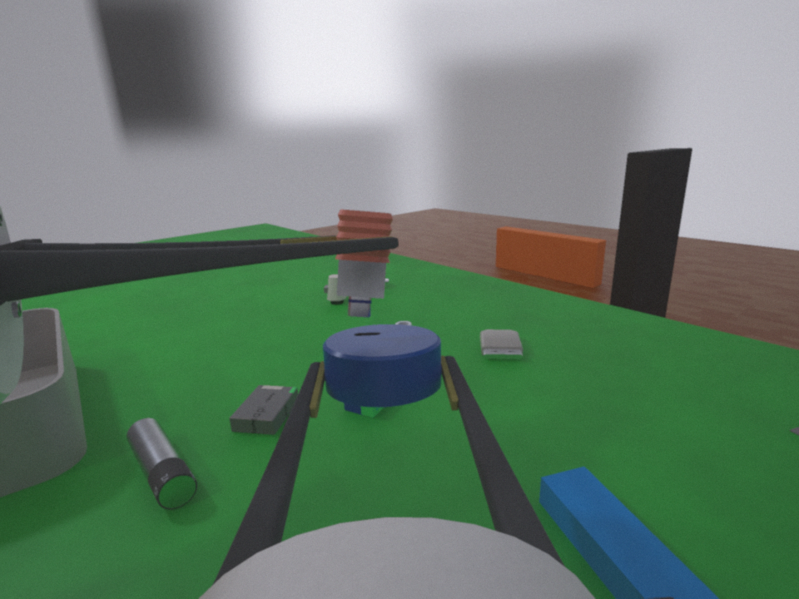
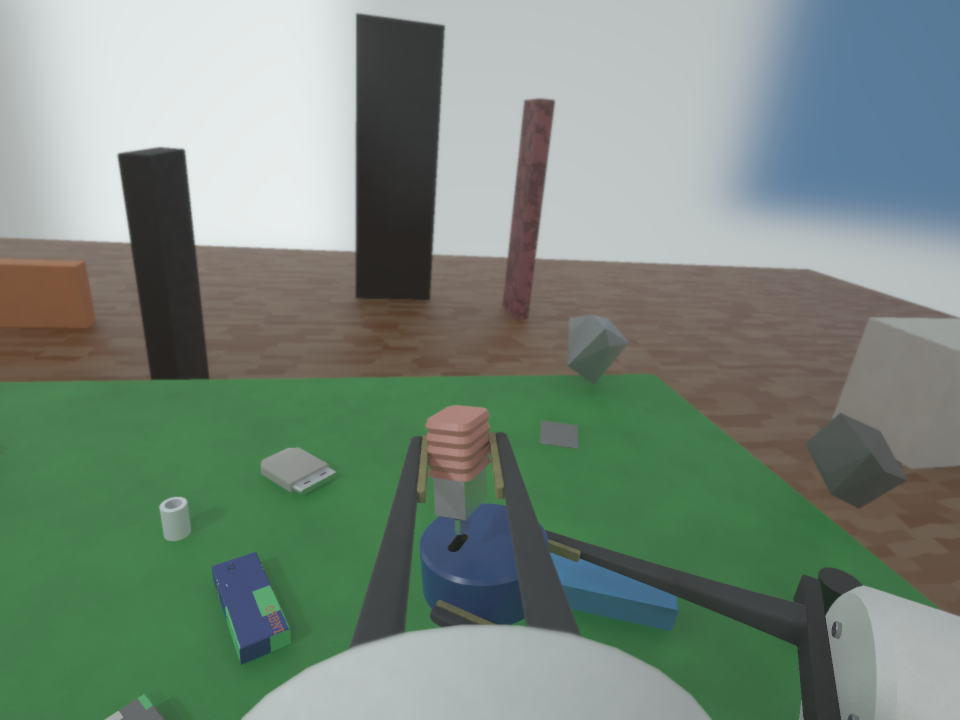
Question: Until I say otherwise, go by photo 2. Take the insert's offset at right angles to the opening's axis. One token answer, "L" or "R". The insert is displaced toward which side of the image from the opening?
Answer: R
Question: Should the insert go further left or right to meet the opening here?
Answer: left
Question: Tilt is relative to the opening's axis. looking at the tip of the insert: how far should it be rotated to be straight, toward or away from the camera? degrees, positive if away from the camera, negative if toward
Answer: +7°
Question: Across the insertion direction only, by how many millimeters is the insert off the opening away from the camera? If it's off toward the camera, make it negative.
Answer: -4.2 mm
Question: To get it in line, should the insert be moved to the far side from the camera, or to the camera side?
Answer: To the far side from the camera, 4.2 mm.
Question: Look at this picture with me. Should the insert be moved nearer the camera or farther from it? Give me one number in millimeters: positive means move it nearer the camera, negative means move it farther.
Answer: -4.2 mm
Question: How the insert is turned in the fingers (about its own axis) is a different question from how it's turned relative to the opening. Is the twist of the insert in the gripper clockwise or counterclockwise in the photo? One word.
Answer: clockwise
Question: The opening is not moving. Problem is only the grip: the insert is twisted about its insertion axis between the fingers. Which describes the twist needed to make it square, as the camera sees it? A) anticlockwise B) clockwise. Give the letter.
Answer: A
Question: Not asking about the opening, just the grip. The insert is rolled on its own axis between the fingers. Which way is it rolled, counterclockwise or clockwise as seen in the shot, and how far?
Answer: Clockwise, 26°
